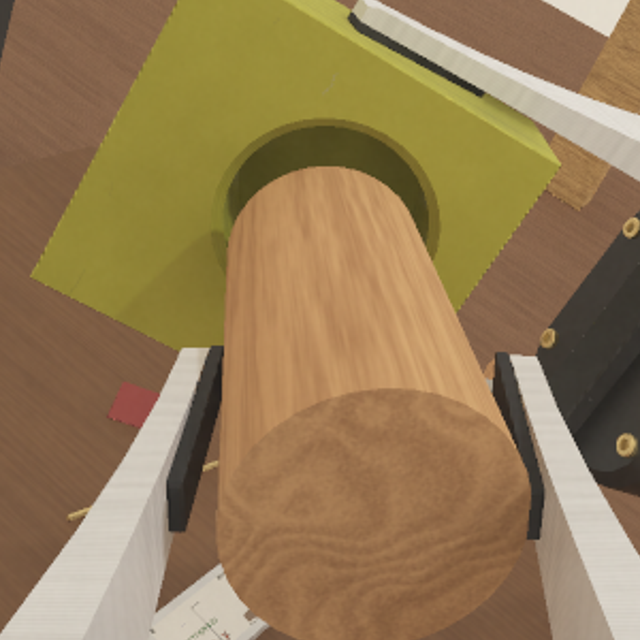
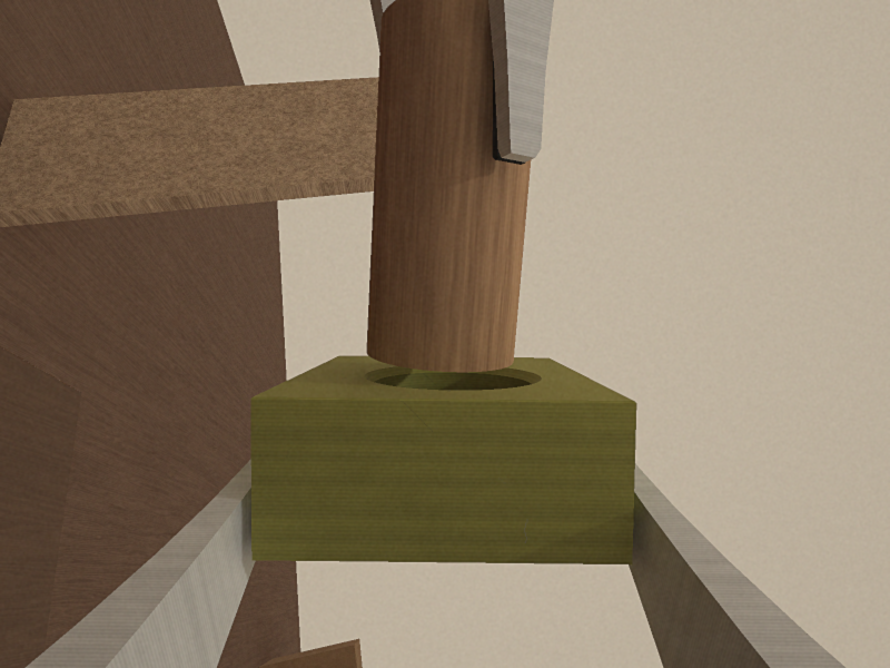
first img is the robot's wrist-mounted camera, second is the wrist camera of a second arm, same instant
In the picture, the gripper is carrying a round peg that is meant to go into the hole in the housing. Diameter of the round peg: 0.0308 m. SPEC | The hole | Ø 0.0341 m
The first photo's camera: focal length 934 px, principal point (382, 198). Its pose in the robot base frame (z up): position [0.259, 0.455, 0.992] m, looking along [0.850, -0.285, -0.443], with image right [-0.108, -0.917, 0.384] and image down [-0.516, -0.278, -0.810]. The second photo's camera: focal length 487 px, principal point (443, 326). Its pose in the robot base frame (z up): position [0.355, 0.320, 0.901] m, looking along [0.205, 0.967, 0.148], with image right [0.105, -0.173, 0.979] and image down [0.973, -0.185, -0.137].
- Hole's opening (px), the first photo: (325, 228)
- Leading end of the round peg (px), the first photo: (324, 257)
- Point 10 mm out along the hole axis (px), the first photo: (324, 253)
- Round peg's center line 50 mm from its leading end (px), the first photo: (361, 442)
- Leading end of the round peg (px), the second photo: (440, 354)
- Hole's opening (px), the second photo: (452, 375)
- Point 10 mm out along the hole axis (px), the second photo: (453, 328)
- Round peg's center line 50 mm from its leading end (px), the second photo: (456, 106)
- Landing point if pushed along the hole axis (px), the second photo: (439, 375)
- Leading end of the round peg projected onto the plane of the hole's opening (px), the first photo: (325, 246)
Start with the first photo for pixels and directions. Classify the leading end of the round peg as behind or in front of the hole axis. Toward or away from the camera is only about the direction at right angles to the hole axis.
Behind
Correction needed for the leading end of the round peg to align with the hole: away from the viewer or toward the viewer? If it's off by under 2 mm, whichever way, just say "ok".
Toward
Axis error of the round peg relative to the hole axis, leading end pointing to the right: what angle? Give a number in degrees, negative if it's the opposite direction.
-6
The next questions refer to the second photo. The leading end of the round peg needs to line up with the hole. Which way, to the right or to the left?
Right
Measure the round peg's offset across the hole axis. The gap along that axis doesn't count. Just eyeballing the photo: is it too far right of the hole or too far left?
It's too far left.
